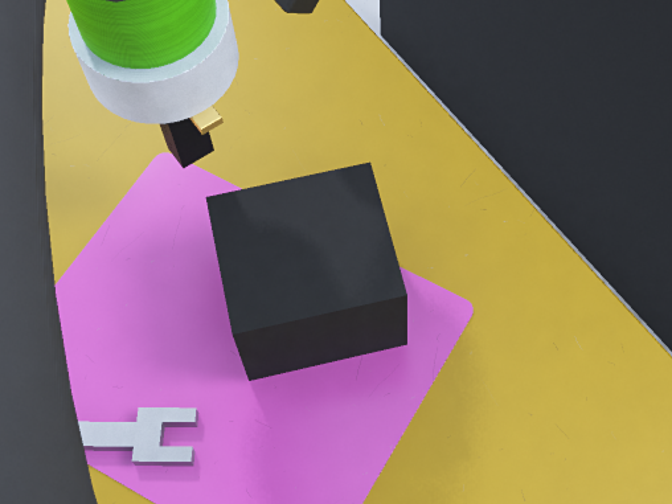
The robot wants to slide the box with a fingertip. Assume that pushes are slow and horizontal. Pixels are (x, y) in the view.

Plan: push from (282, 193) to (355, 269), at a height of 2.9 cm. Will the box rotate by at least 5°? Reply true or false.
true
